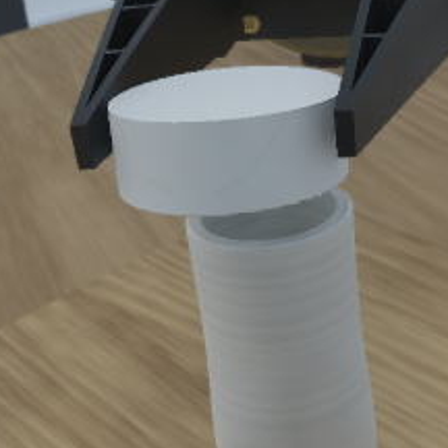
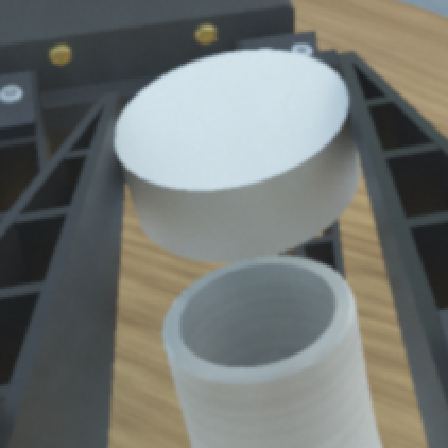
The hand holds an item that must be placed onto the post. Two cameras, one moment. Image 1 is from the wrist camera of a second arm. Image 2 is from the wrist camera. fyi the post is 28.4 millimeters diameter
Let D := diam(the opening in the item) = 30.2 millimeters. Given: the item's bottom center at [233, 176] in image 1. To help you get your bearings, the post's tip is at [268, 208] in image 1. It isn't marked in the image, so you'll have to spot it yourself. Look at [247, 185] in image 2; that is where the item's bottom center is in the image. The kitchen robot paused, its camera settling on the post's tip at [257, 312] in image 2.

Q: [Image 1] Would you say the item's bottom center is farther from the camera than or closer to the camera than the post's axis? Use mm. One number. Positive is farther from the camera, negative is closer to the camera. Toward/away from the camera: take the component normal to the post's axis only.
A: -14
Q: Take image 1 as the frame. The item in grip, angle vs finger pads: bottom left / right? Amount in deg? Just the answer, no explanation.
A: Left, 1 degree
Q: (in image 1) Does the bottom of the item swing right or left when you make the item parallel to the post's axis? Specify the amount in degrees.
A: Right, 2 degrees
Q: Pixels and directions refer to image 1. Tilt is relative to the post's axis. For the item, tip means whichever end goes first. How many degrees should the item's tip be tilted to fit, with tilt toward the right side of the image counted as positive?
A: 2°
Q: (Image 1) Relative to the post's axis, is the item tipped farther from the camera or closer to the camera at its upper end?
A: Farther
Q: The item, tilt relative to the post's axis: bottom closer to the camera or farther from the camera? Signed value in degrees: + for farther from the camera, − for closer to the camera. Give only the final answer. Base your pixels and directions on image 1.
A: -5
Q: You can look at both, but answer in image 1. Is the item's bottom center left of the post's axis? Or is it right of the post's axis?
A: Left
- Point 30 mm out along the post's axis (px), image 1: [250, 39]
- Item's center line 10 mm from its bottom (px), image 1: [228, 112]
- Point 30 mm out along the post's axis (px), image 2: [219, 137]
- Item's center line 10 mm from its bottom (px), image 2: [235, 132]
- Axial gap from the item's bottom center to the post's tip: 13 mm
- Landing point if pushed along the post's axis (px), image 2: [261, 252]
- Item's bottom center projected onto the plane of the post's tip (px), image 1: [243, 249]
